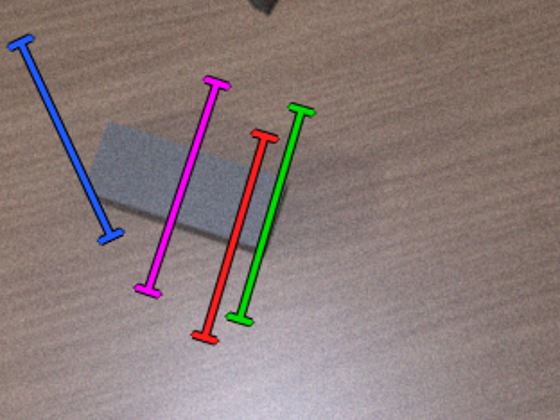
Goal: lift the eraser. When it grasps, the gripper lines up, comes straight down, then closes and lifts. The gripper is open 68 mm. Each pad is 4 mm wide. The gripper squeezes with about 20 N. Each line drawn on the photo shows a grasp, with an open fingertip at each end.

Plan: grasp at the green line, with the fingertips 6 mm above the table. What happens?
It's held firmly, and lifts cleanly.
